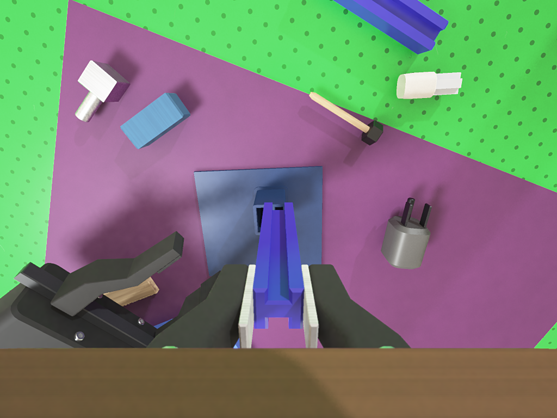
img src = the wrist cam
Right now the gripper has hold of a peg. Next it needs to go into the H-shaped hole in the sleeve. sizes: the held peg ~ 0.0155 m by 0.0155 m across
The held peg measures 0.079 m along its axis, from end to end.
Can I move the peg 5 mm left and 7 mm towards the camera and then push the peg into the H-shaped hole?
Not yet. That move goes the wrong way. Turn the peg 2° counterclockwise, as seen from its rear end. Move the peg 5 mm left and 7 mm away from the camera. Then slide it straight in.

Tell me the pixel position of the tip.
(278, 215)

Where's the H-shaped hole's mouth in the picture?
(270, 219)

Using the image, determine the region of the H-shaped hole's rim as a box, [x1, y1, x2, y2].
[256, 207, 283, 232]

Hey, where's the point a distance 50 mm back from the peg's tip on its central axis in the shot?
(278, 262)

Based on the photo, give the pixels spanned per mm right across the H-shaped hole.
1.7

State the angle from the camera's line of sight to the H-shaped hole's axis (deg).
23°

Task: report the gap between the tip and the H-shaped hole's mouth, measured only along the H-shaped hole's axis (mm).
10 mm

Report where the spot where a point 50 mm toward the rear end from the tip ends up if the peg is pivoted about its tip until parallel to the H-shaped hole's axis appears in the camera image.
(278, 262)

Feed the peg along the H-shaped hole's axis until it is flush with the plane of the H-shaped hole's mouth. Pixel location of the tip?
(278, 208)
